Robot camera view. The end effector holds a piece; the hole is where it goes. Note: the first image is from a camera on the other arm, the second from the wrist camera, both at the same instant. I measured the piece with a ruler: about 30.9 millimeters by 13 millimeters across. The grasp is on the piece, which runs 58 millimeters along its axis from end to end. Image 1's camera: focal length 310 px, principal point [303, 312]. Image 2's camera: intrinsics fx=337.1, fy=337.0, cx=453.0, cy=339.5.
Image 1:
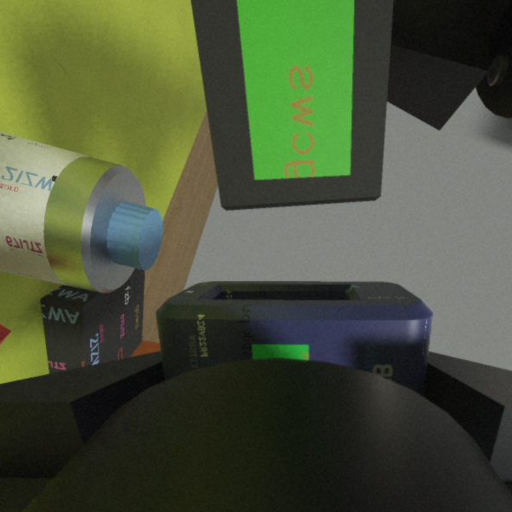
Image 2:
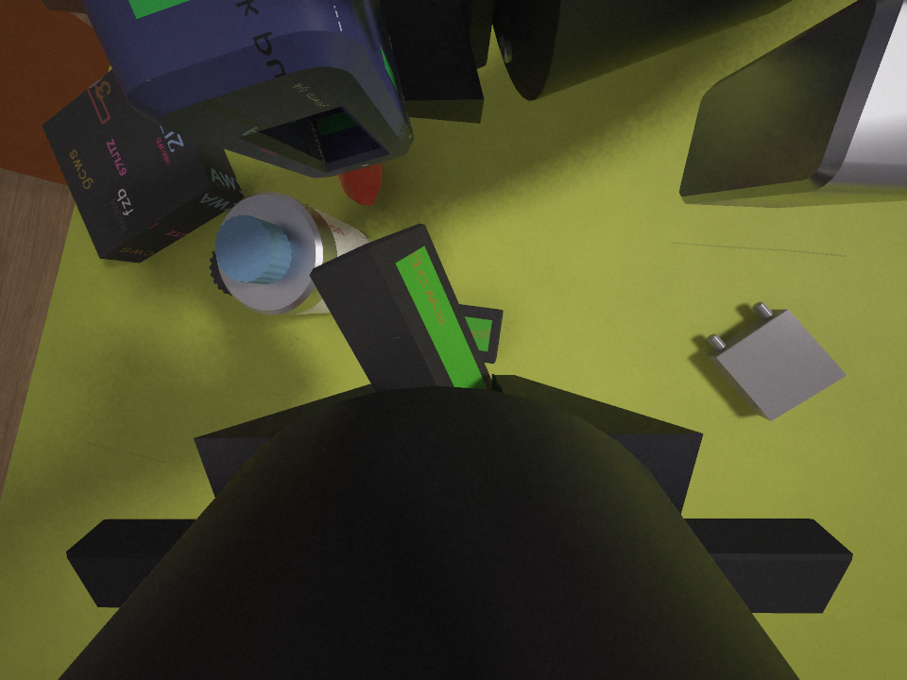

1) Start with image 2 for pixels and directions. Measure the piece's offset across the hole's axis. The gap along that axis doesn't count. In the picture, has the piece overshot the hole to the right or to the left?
It has overshot to the right.
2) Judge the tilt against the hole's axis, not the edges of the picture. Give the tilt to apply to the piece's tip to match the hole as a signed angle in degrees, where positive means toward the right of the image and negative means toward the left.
+10°
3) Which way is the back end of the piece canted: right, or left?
It's canted right.
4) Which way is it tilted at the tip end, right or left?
left
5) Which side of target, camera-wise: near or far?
Near.
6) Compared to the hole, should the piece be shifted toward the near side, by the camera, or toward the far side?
Toward the far side, 5.1 mm.
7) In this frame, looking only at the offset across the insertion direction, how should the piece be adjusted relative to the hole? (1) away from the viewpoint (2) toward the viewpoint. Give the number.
1
